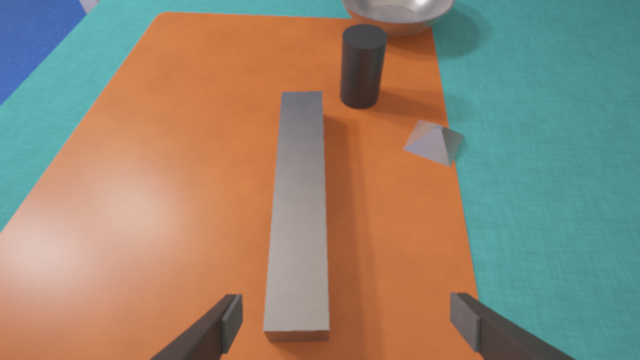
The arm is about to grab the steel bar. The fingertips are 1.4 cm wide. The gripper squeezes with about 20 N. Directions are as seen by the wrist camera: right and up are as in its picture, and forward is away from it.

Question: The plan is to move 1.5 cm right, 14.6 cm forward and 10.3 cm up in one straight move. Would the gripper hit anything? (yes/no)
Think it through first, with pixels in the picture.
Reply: Path of the gripper's tip: [346, 306] to [350, 128]
Height above the table: 8.2 cm to 2.6 cm
After 15.7 cm, a finger hits the steel bar at [292, 149].
Answer: yes

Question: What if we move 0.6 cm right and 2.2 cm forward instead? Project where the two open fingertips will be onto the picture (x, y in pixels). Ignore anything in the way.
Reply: [262, 292] and [444, 291]

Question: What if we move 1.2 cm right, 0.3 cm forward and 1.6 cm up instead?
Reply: [270, 271] and [473, 269]

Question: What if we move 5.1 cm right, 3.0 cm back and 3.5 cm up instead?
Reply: [360, 244] and [616, 242]

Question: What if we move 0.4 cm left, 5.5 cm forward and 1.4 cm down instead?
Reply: [256, 297] and [410, 296]

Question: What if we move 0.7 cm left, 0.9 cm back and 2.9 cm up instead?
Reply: [222, 248] and [441, 246]

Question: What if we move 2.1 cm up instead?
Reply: [243, 262] and [449, 260]
